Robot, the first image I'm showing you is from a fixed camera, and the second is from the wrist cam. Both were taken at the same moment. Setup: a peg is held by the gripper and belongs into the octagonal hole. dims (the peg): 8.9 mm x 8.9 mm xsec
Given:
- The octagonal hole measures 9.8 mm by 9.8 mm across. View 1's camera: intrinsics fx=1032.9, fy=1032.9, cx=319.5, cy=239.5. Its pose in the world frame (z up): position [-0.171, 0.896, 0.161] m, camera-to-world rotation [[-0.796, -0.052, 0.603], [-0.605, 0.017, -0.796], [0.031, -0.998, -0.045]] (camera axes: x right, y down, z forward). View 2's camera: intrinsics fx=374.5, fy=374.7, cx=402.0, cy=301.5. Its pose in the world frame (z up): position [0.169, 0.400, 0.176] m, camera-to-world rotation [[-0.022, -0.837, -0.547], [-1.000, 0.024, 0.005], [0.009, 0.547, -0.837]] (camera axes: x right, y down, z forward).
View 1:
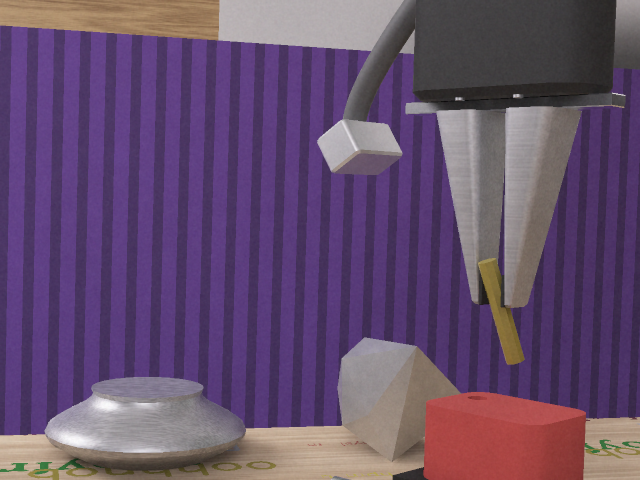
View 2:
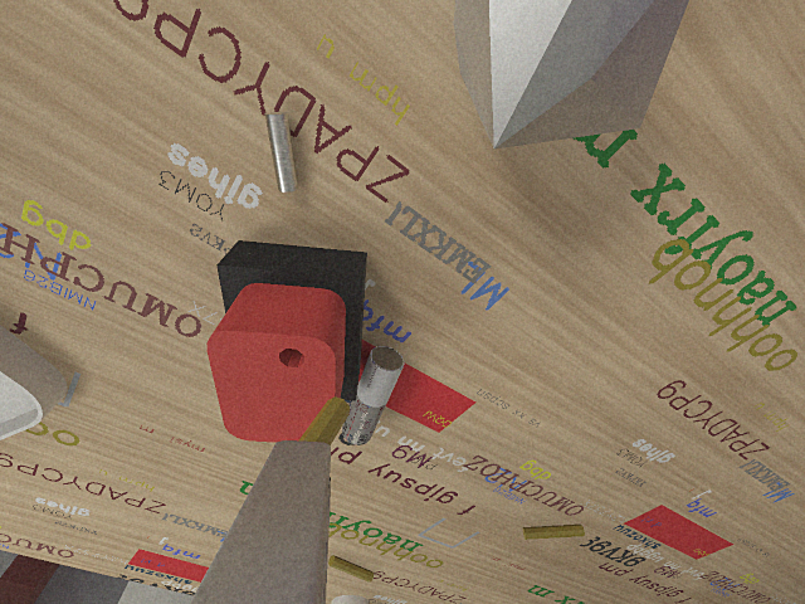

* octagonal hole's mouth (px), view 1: (477, 398)
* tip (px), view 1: (515, 361)
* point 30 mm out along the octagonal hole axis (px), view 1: (480, 337)
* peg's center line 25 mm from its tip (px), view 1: (502, 314)
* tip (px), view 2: (338, 407)
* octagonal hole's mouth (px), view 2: (291, 358)
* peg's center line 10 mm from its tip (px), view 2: (327, 424)
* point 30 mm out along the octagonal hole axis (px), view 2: (270, 418)
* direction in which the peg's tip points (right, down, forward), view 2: [0.24, -0.35, 0.91]
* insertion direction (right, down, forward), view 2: [-0.01, -0.55, 0.84]
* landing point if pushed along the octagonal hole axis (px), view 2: (343, 374)
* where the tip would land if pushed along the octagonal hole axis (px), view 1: (514, 395)
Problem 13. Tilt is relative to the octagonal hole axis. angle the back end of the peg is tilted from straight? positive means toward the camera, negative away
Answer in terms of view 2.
+7°
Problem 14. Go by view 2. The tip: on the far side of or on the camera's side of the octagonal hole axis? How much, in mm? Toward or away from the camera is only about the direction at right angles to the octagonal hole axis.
2.9 mm to the far side
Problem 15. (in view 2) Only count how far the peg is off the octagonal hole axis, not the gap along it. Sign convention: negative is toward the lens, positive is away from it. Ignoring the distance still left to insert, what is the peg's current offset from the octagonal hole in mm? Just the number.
2.9
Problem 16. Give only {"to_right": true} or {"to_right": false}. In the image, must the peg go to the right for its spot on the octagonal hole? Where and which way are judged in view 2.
{"to_right": false}
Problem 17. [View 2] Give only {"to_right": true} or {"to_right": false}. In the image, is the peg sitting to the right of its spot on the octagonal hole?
{"to_right": true}
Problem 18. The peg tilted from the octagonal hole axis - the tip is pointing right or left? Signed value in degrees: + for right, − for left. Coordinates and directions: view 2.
18
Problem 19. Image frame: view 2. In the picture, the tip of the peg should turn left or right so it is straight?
left
